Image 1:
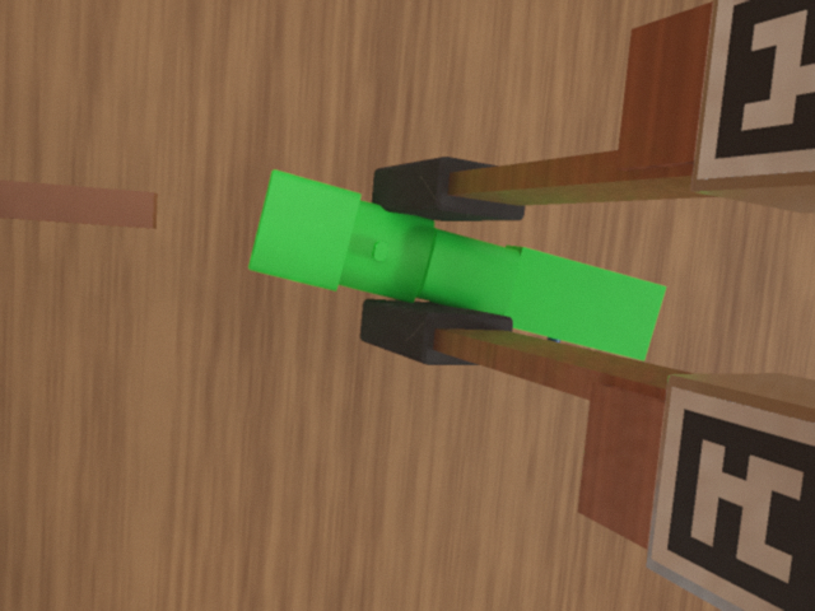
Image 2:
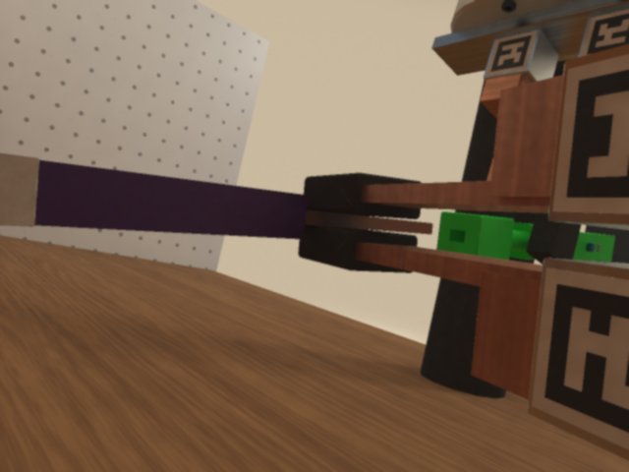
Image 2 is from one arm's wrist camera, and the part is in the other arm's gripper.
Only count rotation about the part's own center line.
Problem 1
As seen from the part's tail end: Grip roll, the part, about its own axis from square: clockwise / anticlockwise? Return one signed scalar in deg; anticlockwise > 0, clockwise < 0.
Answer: 2
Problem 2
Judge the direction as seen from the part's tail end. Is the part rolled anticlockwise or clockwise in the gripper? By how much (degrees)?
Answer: 2 degrees anticlockwise
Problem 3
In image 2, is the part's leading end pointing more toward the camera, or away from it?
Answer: toward
